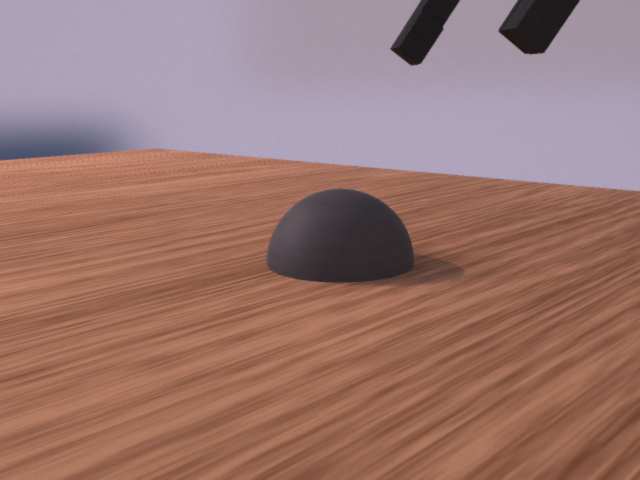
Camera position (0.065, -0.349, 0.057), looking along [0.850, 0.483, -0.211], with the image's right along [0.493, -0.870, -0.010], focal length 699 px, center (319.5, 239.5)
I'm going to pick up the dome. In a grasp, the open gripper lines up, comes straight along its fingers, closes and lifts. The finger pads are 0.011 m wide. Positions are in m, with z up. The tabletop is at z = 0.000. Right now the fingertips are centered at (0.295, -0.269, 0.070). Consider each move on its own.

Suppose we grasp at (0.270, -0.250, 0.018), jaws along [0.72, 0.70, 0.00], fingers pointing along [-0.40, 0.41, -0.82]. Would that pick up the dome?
No

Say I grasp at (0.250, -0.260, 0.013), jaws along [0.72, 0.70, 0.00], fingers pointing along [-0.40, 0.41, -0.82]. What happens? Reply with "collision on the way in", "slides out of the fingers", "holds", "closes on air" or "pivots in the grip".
collision on the way in
